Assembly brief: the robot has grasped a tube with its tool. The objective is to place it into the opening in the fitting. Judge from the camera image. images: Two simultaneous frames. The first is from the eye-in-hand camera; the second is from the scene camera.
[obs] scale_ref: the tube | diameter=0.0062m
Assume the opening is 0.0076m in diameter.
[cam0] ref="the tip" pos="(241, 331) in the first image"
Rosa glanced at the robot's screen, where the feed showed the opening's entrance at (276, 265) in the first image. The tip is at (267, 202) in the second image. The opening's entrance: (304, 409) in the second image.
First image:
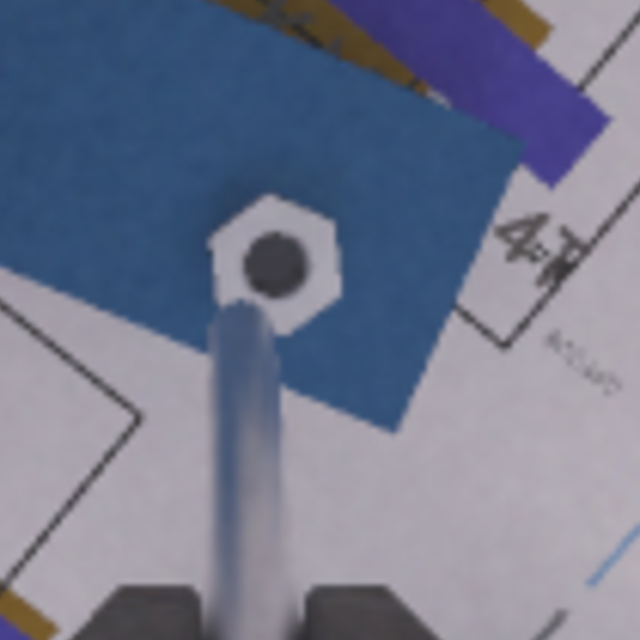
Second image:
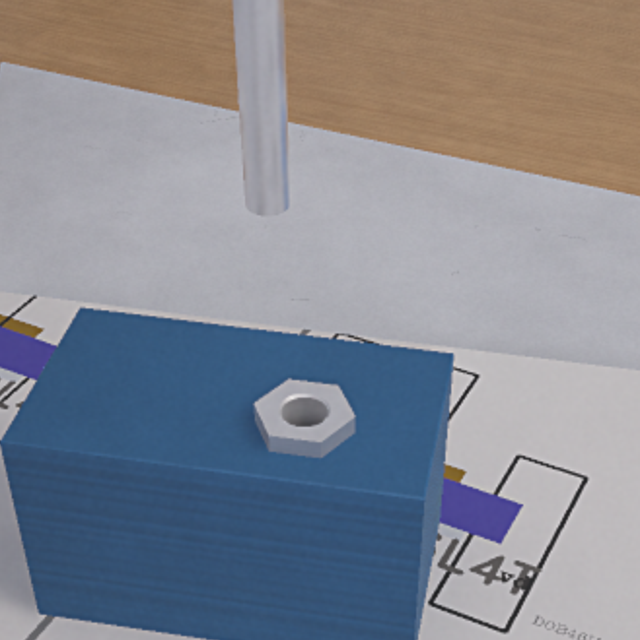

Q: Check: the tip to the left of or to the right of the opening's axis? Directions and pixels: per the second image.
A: Left
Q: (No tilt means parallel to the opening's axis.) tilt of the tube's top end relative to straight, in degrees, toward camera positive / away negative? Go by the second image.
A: +4°
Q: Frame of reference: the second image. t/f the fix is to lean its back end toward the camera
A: false
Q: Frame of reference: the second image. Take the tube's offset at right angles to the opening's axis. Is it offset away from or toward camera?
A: Toward
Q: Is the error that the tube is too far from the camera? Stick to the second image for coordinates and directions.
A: No
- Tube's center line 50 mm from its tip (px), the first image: (245, 453)
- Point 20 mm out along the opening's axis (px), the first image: (284, 284)
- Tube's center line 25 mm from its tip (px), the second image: (259, 33)
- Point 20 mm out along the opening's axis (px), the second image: (303, 308)
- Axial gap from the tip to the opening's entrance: 40.2 mm
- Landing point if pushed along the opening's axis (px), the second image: (275, 424)
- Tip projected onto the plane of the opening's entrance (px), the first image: (231, 287)
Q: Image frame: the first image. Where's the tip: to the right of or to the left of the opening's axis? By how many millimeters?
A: Left, 5.2 mm
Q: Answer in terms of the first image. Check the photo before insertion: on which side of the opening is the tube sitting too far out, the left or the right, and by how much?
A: The left, 5.2 mm
